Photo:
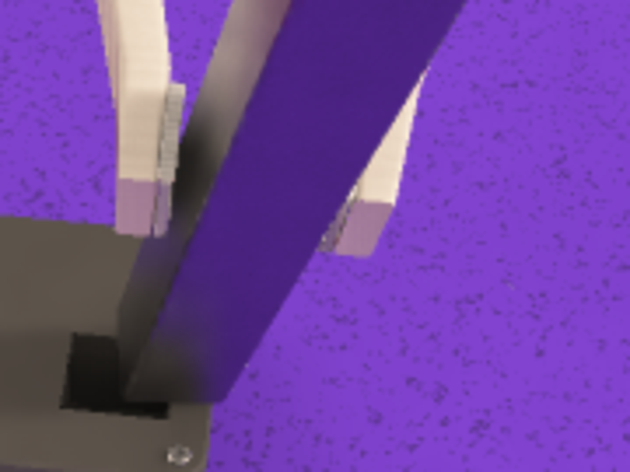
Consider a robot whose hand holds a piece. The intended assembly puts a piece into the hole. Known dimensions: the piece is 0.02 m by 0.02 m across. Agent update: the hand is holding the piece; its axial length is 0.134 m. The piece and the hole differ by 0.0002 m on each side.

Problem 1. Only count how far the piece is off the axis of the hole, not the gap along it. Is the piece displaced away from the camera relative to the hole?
Yes
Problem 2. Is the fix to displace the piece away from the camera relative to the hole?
No
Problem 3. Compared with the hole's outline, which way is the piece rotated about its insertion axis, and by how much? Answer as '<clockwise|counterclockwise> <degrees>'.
counterclockwise 10.0
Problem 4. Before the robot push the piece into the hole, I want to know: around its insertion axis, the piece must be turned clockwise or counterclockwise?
Clockwise
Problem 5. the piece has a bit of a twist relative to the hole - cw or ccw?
ccw
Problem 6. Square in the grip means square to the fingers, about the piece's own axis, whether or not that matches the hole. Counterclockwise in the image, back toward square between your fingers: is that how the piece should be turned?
No
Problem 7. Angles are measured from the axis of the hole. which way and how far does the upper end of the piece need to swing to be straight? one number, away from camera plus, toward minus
+19.1°
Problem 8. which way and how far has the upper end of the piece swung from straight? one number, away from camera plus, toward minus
-19.1°
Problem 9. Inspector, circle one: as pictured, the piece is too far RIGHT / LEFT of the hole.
Right
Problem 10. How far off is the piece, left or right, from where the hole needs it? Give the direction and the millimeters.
9.1 mm right
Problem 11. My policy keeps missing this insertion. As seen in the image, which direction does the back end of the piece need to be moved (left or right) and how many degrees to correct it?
Left, 7.7 degrees
